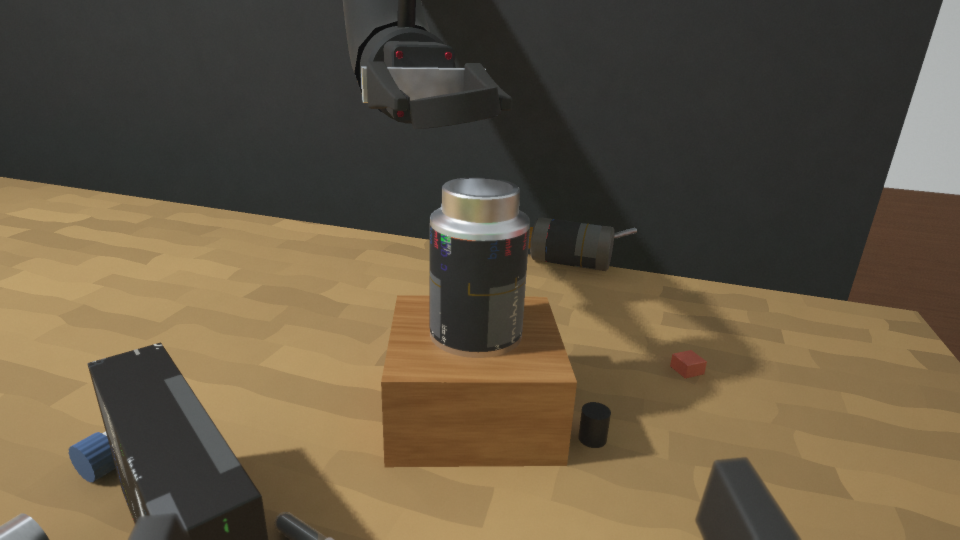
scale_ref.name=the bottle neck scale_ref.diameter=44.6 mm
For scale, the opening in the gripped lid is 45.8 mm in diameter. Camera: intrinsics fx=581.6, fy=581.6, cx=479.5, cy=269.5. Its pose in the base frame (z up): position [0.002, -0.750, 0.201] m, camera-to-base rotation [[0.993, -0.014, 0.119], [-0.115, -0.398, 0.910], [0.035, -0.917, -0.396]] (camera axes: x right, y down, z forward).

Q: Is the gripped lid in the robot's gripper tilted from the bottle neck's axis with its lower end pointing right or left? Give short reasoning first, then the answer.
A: Lower end at [457, 121]
10 mm back along its center line: [454, 103]
If it were straight, that would be at [457, 102]
The difference has a component of 3.3 px left
At about 1.78 px/mm, that's 3.3 / 1.78 = 1.9 mm
Its top leans asin(1.9 / 10) = 11° that way, so its lower end points right
Answer: right

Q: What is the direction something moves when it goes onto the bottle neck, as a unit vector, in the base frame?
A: [0.00, 0.00, -1.00]

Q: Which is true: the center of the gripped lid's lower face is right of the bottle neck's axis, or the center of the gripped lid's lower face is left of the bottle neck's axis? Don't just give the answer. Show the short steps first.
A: Lower end at [457, 121], bottle neck at [481, 186]
Gap along the axis ≈ 33.9 mm
Pushed straight on, it lands at [455, 179]
Its miss has a component of 25.4 px left
Scale that way ≈ 1.72 px/mm
Offset = 25.4 / 1.72 = 14.8 mm
Answer: left

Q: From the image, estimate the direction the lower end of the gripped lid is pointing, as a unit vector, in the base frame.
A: [0.18, -0.10, -0.98]

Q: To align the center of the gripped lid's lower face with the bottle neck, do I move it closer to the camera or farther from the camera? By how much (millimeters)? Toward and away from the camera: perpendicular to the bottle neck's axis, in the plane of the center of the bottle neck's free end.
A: 14.2 mm closer

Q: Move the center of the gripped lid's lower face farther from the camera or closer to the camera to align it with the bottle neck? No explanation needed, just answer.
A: closer

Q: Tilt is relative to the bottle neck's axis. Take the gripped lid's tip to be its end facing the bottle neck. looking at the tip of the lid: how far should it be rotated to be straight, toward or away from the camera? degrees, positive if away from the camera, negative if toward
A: +5°

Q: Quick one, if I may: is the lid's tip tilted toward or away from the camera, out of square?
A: Toward

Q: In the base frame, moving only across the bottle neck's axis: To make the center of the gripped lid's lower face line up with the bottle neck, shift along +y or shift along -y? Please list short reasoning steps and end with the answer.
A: Move right ≈ 14.7 mm, along [0.99, -0.10, 0.00]
Move farther from the camera ≈ -14.2 mm, along [0.10, 0.99, 0.00]
y: 14.7 × -0.1 + -14.2 × 0.99 = -15.5 mm
Answer: -y

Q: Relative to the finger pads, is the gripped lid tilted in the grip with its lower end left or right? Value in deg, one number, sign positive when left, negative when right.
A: -9

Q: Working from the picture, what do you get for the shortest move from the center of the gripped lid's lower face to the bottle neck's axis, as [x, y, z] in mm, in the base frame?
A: [13.2, -15.6, 0.0]

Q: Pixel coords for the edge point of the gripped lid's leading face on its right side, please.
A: [501, 114]

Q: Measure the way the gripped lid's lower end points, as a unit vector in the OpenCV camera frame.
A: [0.15, 0.94, 0.32]

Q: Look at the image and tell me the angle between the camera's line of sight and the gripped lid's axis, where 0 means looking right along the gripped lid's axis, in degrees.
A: 86

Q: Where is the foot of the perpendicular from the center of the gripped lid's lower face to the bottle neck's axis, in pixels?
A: [483, 126]
